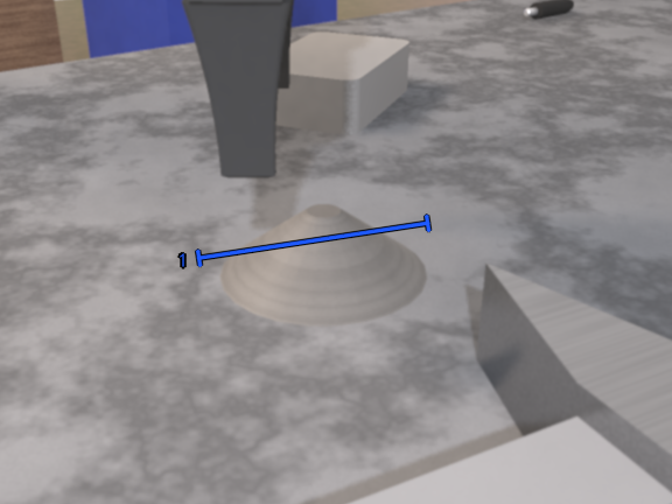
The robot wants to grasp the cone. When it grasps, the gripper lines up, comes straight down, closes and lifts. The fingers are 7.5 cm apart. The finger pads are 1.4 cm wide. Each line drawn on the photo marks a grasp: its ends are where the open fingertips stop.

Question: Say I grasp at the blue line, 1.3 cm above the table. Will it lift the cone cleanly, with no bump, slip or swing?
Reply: No
